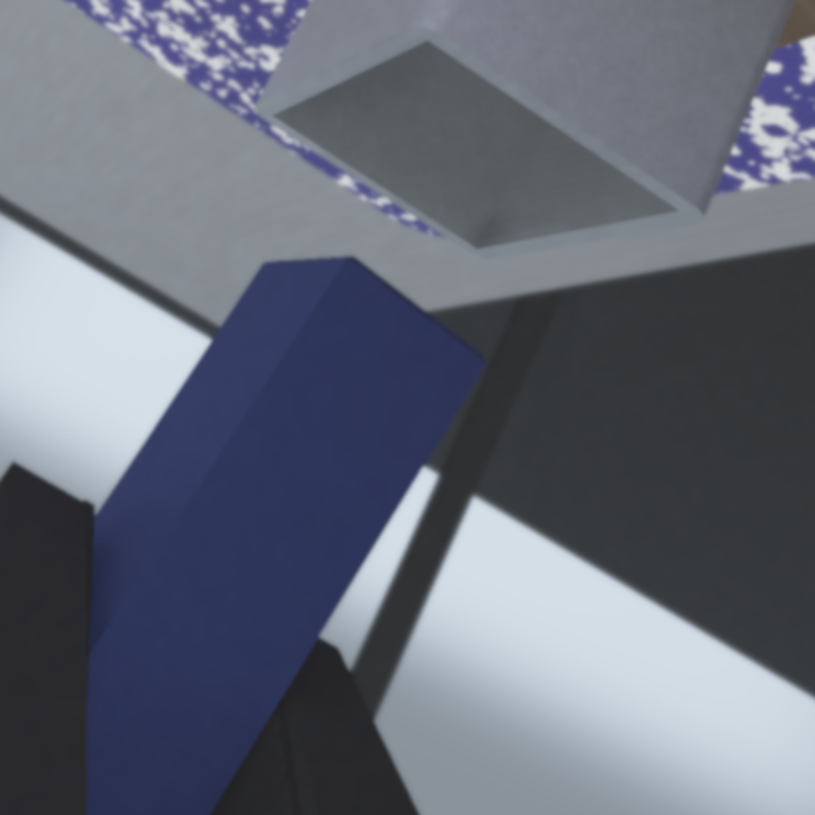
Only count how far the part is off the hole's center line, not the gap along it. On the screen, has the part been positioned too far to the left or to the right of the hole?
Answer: It has been positioned too far to the left.

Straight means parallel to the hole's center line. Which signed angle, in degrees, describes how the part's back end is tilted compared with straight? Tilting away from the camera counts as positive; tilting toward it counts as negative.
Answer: +2.6°

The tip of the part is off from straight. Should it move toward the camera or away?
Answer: away

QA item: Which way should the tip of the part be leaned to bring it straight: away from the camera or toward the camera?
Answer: The tip should be leaned 2.6° away from the camera.

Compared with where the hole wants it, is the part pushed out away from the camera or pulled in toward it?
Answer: Pushed out

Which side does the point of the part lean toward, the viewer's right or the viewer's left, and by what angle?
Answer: The viewer's right, 6.5°
